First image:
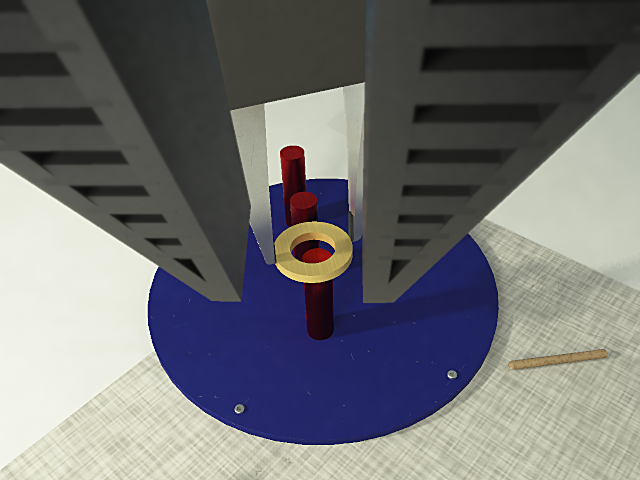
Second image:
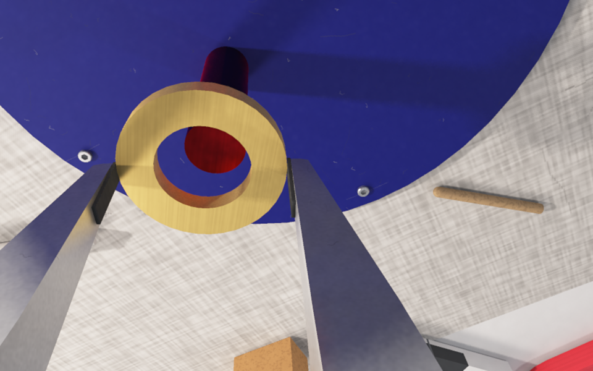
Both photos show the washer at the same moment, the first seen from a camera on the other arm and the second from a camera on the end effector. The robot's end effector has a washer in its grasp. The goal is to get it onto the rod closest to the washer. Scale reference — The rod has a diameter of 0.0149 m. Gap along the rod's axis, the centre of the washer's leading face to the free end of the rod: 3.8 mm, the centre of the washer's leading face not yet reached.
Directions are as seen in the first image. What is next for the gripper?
It's lined up and straight, so slide it straight on.
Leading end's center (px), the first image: (313, 254)
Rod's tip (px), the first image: (317, 258)
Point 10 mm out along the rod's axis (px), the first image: (316, 243)
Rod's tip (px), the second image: (215, 147)
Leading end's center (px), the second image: (205, 158)
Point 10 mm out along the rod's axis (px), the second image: (212, 170)
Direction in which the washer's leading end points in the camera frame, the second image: [-0.08, -0.56, 0.83]
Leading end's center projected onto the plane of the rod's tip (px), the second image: (206, 150)
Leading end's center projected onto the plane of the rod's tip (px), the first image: (313, 260)

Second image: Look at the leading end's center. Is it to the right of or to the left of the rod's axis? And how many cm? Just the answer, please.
Left, 0.2 cm

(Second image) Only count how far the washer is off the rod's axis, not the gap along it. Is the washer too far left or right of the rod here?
left
